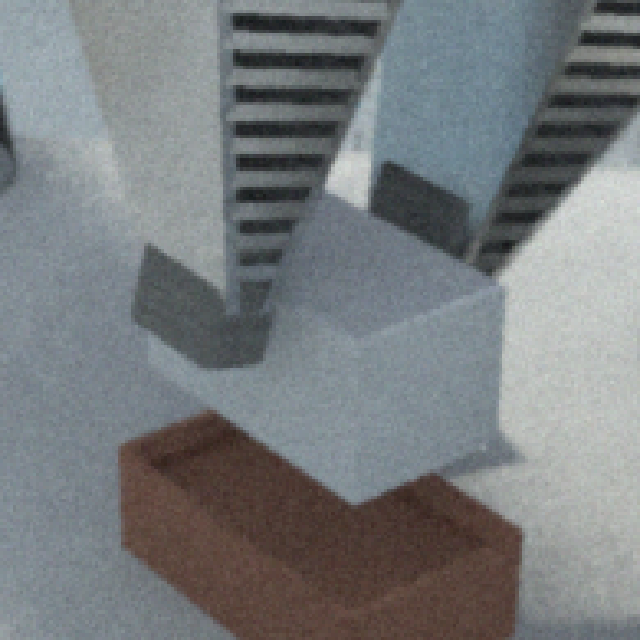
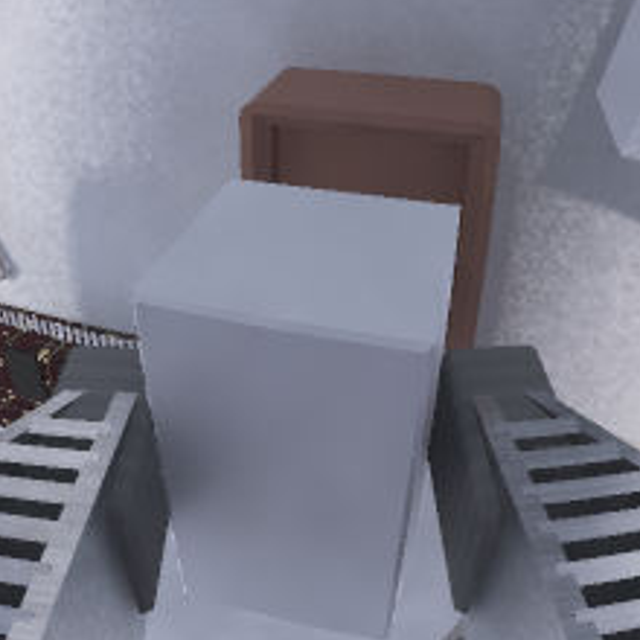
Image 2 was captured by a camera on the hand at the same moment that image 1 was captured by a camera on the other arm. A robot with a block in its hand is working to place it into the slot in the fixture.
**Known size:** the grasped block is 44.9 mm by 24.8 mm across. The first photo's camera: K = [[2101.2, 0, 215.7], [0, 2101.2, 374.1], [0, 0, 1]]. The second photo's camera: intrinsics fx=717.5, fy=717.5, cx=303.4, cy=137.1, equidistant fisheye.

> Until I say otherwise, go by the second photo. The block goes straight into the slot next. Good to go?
Yes. It's lined up and straight, so guide it straight in.
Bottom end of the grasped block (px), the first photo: (317, 405)
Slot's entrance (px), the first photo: (314, 489)
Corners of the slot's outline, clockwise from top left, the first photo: (146, 449), (284, 395), (493, 531), (349, 599)
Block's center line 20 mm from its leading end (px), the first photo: (318, 276)
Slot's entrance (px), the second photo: (359, 295)
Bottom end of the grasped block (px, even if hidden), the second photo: (338, 357)
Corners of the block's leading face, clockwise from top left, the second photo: (237, 181), (455, 207), (417, 491), (252, 460)
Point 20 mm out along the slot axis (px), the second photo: (324, 390)
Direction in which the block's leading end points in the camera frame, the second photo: [0.27, -0.35, 0.90]
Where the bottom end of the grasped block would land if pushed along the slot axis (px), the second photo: (360, 296)
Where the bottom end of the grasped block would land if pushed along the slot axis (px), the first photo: (315, 489)
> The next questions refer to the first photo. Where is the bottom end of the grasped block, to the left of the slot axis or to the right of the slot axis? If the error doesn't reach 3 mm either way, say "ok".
ok
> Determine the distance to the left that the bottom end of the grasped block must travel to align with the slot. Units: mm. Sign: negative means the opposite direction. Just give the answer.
0.1
